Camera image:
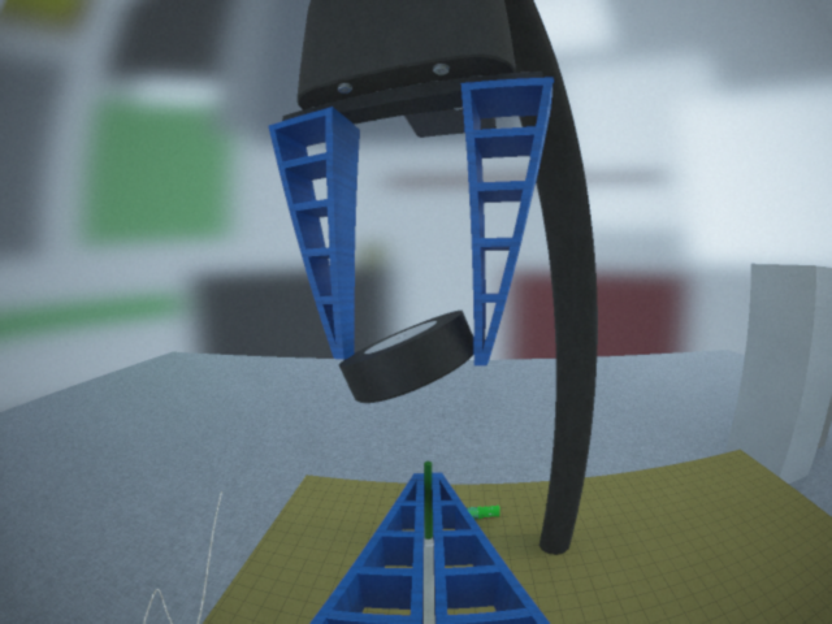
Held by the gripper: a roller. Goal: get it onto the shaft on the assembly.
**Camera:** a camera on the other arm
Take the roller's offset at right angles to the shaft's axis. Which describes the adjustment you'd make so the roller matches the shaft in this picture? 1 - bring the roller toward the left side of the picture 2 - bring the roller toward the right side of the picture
2
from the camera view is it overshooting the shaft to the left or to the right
to the left
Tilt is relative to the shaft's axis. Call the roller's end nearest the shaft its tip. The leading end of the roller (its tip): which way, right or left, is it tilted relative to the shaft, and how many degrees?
Right, 22.3°
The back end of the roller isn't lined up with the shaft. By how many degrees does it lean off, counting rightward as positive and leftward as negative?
-22.3°
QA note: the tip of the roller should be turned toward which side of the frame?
Left
